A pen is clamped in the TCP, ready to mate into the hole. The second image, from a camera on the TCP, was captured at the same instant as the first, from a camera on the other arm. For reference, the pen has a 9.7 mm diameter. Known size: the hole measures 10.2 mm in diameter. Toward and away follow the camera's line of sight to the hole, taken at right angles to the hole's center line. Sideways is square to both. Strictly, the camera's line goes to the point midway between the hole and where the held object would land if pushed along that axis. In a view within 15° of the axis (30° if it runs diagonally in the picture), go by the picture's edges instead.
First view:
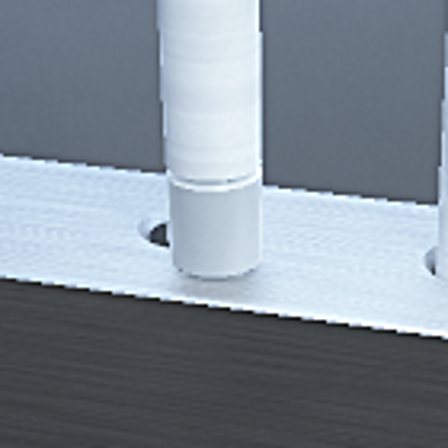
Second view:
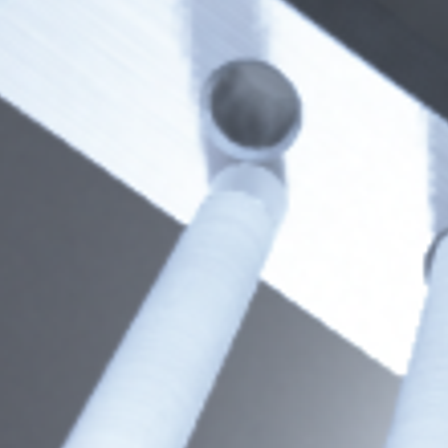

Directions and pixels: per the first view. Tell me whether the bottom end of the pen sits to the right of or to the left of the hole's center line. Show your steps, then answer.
Leading end at x=216, y=265, hole at x=194, y=226
Gap along the axis ≈ 0.1 mm
Pushed straight in, it lands at x=216, y=267
Its miss has a component of 20.7 px to the right
Scale that way ≈ 9.37 px/mm
Offset = 20.7 / 9.37 = 2.2 mm
So: Right
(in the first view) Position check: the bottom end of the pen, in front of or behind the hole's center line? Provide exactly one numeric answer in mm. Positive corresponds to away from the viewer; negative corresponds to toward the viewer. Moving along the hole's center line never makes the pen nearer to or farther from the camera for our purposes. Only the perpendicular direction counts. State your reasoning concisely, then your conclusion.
The first view: leading end at x=216, y=265, hole at x=194, y=226
The second view: leading end at x=250, y=199, hole at x=251, y=110
Let g be the gap along the axis, d the offset away from the first view's camera, and s the offset to the right in the first view
s ≈ 2.2 mm
In the first view it looks -4.1 mm out along the axis: 0.92 g + 0.39 d = -4.1
In the second view it looks 9.2 mm out along the axis: 0.36 g - 0.9 d - 0.24 s = 9.2
Solving: g = 0.1 mm, d = -10.8 mm
So: -10.8
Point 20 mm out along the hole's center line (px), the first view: x=187, y=39
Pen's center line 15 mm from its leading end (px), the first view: x=212, y=123
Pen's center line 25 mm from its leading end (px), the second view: x=209, y=280
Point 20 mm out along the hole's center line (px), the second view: x=218, y=168
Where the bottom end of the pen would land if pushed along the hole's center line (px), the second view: x=250, y=199
